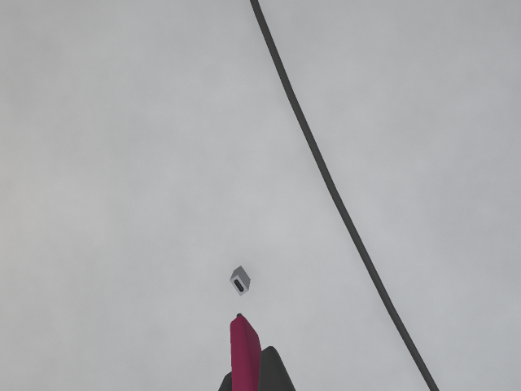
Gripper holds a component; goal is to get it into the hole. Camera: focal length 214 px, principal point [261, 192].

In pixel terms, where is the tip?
[242, 320]
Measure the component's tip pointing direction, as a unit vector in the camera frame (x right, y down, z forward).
[-0.17, -0.02, 0.99]
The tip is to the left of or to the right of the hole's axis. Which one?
Right
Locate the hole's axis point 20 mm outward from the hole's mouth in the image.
[233, 301]
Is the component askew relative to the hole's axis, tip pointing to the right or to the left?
Left
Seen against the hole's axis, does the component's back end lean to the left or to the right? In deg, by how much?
Right, 11°
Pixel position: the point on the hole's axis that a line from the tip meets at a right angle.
[228, 320]
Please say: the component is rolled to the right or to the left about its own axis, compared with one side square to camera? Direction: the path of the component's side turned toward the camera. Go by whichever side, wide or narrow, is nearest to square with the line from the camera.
Left
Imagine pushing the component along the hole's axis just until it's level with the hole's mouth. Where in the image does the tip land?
[249, 285]
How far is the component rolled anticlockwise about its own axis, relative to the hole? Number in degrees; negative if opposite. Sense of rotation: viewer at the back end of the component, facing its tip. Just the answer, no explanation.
0
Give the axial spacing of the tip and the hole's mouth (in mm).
37 mm
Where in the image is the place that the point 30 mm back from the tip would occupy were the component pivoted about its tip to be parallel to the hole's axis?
[231, 377]
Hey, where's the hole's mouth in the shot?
[238, 285]
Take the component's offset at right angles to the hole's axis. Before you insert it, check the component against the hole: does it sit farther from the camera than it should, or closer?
Closer
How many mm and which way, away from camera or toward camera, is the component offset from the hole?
2 mm toward the camera.
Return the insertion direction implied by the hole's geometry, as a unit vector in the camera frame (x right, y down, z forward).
[0.03, 0.00, 1.00]
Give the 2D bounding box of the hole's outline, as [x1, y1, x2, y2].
[234, 279, 243, 291]
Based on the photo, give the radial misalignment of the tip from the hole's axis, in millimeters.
7 mm
